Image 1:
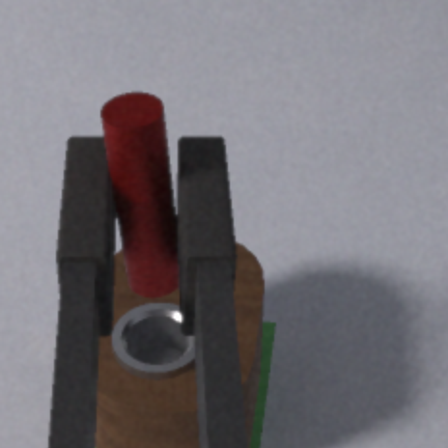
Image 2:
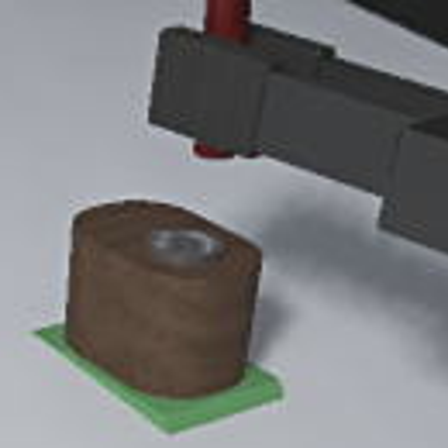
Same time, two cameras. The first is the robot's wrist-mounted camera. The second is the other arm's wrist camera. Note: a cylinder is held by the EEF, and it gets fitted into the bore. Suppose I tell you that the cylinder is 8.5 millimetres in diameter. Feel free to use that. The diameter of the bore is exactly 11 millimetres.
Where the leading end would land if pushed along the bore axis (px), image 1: (160,355)
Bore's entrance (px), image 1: (158,336)
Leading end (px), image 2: (215,152)
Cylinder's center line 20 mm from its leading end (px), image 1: (141,176)
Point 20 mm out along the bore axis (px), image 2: (197,139)

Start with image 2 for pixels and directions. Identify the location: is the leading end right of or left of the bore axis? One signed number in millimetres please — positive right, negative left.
4
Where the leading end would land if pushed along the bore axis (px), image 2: (202,247)

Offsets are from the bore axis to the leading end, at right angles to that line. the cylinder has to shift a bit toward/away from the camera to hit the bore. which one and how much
away, 2 mm

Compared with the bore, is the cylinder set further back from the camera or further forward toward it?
Further forward
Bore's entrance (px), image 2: (184,241)
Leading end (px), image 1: (155,278)
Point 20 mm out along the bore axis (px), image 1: (152,251)

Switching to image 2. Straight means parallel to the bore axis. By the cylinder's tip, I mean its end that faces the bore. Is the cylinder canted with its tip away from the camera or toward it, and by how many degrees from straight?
Tip away from the camera, 2°

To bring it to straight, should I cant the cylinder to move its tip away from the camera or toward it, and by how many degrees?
Tip toward the camera, 2°
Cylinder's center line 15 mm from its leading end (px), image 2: (222,69)
